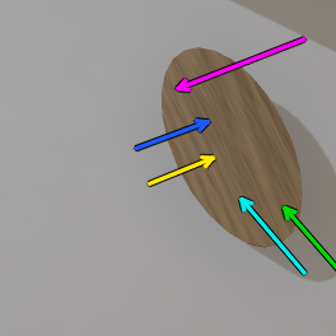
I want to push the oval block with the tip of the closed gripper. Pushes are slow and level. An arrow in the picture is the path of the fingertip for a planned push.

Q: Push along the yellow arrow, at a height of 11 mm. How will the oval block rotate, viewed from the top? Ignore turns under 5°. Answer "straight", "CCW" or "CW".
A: straight

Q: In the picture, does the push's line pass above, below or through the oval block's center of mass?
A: Through it

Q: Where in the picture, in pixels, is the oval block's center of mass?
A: (232, 149)

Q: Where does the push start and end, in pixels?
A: From (149, 183) to (212, 158)
